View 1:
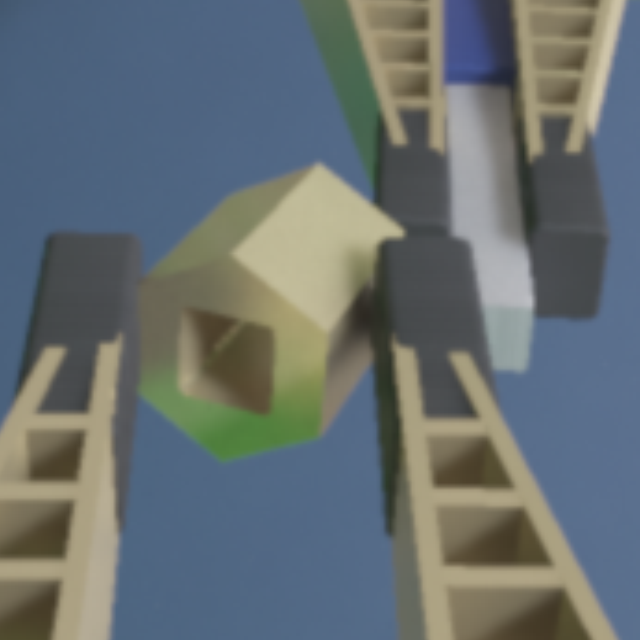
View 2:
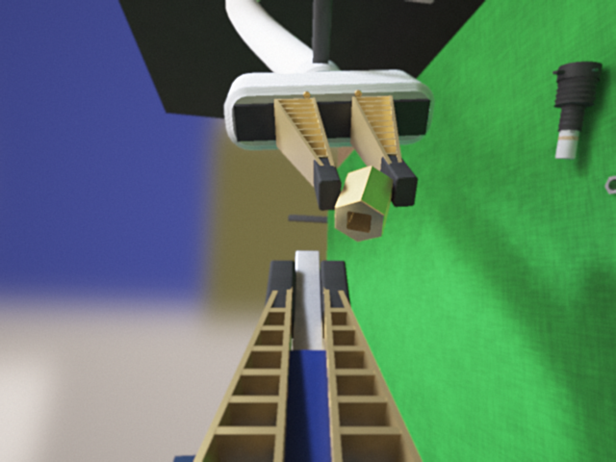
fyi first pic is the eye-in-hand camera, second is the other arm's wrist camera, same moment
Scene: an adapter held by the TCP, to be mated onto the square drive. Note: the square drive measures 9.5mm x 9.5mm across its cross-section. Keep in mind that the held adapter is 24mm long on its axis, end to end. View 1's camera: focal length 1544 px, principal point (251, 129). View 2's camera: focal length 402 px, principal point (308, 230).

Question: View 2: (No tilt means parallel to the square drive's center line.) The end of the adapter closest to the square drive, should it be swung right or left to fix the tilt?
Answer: It should be swung right.
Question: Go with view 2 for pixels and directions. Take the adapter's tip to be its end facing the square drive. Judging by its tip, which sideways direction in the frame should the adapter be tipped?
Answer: Right
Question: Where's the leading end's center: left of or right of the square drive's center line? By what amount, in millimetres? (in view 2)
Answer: 22 mm right
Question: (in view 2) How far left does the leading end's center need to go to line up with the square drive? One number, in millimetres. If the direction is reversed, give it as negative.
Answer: 22
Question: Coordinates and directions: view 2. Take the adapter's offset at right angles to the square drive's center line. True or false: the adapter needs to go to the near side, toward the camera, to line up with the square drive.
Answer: False
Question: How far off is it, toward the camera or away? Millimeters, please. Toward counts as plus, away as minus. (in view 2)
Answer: +12 mm
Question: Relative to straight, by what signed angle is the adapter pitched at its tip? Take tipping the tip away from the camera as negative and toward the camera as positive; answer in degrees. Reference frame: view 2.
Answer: -8°
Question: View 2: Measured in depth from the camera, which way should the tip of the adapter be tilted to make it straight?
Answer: Toward the camera
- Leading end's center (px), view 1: (313, 258)
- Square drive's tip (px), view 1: (489, 337)
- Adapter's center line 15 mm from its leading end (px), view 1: (262, 318)
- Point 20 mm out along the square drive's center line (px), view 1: (497, 455)
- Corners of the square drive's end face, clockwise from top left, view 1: (451, 303), (534, 307), (526, 371), (446, 366)
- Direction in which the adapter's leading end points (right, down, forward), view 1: [0.38, -0.33, 0.86]
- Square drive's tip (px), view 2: (308, 260)
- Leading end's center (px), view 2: (358, 222)
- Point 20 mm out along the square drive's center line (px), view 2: (308, 233)
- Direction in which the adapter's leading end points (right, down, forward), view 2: [-0.29, 0.65, -0.70]
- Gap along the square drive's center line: 6 mm
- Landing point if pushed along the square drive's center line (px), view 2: (360, 231)
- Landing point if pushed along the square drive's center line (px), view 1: (316, 225)
